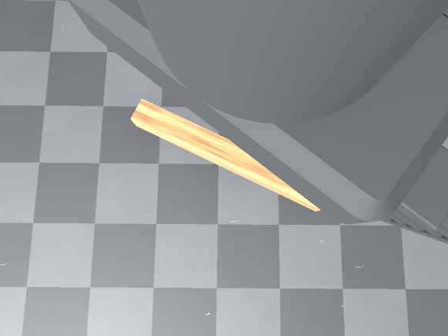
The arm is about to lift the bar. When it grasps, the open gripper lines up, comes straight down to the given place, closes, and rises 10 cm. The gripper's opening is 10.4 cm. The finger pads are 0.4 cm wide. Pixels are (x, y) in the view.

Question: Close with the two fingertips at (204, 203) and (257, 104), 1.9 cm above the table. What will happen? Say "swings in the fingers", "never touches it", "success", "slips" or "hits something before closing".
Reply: success
